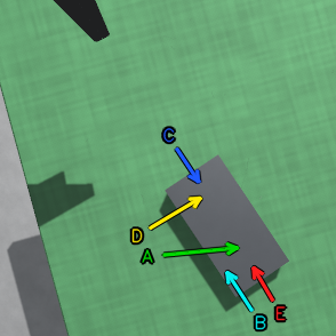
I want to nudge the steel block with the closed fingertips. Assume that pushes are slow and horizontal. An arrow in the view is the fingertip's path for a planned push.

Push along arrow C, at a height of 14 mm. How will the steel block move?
It slides along with almost no turn.
